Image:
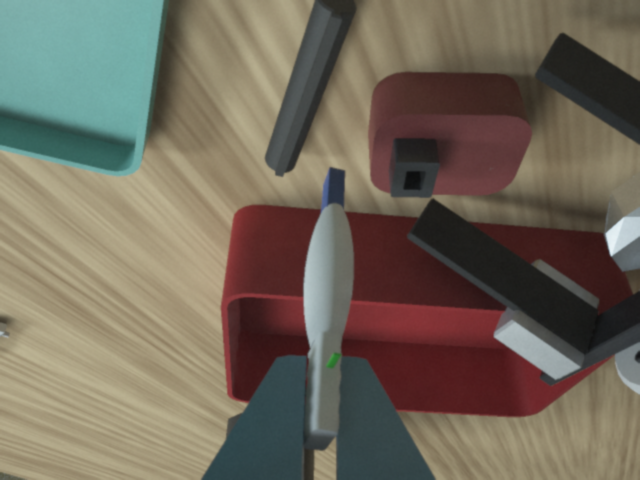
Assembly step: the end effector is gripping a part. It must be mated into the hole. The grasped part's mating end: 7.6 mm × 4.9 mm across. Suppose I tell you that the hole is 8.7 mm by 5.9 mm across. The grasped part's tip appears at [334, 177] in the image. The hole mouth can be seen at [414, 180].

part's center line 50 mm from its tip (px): [326, 317]
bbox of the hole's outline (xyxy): [402, 170, 426, 190]
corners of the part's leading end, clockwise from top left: [329, 166], [345, 169], [338, 187], [323, 184]
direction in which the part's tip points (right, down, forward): [0.05, -0.75, 0.65]
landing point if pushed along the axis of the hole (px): [334, 173]
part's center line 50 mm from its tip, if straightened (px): [333, 327]
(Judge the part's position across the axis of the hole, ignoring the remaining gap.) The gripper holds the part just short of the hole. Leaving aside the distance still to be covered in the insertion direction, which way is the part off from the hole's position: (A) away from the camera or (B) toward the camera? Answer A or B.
B
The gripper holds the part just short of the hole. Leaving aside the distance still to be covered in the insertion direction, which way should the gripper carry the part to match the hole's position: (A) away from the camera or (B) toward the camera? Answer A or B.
A
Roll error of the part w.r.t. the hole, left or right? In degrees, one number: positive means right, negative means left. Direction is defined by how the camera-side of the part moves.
14.1
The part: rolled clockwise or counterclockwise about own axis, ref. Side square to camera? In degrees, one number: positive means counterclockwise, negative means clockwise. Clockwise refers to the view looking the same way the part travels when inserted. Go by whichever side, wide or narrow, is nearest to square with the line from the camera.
-13.3
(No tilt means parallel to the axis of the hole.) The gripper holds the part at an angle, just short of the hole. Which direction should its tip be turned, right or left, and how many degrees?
Left, 1.5 degrees
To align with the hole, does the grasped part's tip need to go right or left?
right
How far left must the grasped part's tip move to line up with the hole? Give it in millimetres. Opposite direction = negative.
-24.0
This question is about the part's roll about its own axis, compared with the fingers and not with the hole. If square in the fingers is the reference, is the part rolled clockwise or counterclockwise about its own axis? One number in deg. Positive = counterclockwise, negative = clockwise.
-14.2
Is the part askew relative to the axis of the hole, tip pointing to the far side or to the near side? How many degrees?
far side, 5.3 degrees
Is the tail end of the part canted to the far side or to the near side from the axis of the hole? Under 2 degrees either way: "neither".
near side
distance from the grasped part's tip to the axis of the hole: 24.6 mm
